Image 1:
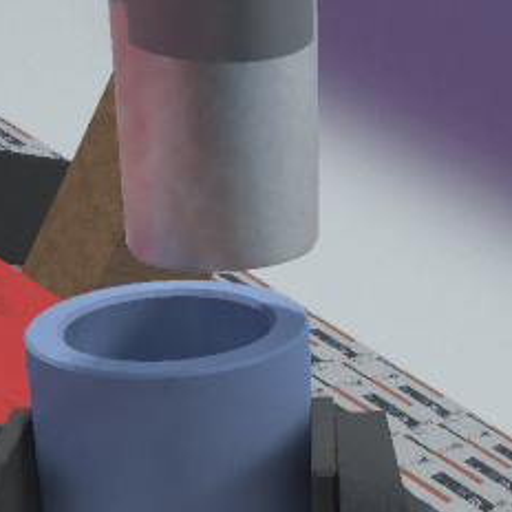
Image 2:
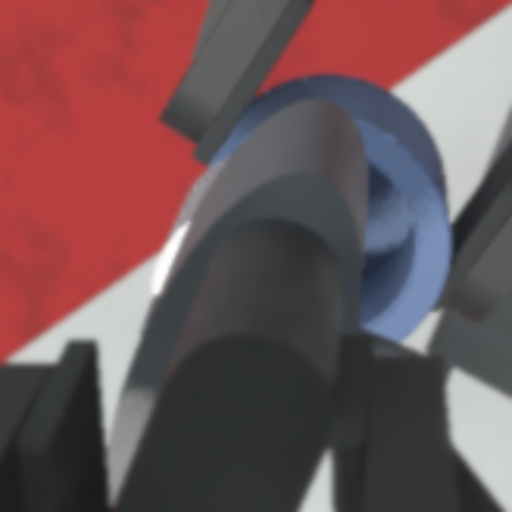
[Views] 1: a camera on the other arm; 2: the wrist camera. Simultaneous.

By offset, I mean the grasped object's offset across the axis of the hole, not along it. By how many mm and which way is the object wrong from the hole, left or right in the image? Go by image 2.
5 mm left

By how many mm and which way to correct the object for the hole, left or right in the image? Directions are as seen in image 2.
5 mm right

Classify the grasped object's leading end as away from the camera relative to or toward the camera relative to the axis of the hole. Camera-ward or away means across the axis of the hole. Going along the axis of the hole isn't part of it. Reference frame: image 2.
Toward

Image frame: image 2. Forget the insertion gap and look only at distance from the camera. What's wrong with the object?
Too close to the camera.
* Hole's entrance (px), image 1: (166, 322)
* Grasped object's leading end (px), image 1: (222, 245)
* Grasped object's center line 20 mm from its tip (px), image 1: (213, 23)
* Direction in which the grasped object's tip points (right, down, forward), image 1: [0.04, 0.89, 0.46]
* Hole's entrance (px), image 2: (319, 245)
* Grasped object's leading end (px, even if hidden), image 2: (268, 235)
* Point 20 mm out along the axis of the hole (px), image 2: (311, 300)
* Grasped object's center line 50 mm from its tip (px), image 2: (227, 399)
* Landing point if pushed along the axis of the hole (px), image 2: (272, 216)
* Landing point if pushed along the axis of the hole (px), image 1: (226, 320)

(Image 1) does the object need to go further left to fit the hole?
yes

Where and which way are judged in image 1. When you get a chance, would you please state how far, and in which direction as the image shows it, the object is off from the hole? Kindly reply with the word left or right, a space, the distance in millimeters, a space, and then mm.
right 6 mm
